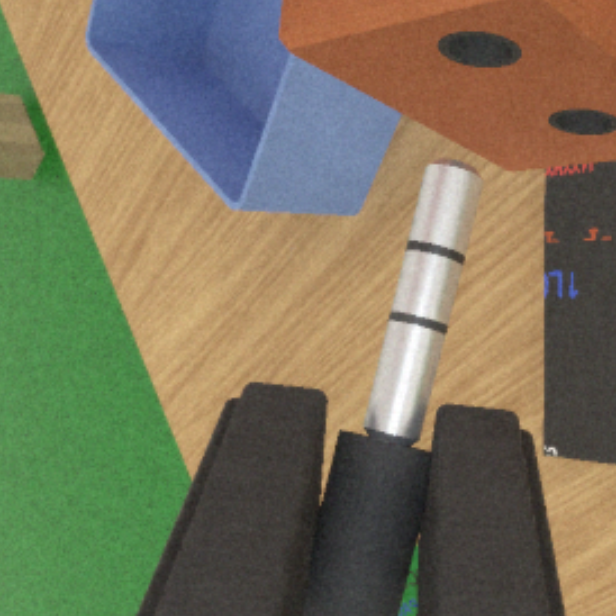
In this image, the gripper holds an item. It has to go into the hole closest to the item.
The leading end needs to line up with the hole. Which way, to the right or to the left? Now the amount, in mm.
Right, 1.0 mm

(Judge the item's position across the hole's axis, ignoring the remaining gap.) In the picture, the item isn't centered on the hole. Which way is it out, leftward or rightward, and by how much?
Leftward, 1.0 mm

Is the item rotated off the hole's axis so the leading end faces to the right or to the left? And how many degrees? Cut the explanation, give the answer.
Right, 8 degrees

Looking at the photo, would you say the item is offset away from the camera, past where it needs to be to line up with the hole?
Yes

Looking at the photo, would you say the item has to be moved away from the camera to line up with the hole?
No

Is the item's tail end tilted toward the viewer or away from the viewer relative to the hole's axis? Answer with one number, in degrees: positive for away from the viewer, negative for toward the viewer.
2

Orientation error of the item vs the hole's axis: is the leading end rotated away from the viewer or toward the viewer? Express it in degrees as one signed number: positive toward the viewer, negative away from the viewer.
2

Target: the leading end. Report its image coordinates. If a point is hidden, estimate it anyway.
(457, 166)

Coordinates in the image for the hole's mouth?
(479, 49)

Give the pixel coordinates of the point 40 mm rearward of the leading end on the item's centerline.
(367, 531)

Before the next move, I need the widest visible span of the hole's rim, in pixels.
66 px

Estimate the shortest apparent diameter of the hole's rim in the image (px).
27 px

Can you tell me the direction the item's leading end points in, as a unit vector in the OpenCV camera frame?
[0.24, -0.97, -0.07]

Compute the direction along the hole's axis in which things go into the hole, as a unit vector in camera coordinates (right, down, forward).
[0.11, -0.99, -0.04]

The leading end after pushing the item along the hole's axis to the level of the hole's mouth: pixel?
(468, 61)

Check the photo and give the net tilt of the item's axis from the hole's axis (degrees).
8 degrees
